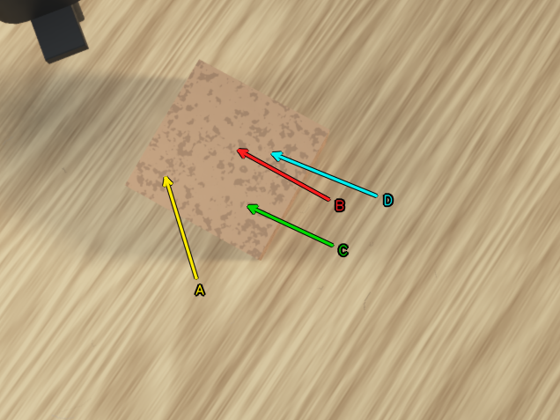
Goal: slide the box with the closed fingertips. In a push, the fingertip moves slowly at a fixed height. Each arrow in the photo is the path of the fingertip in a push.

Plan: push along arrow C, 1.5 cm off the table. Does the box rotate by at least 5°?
Yes.
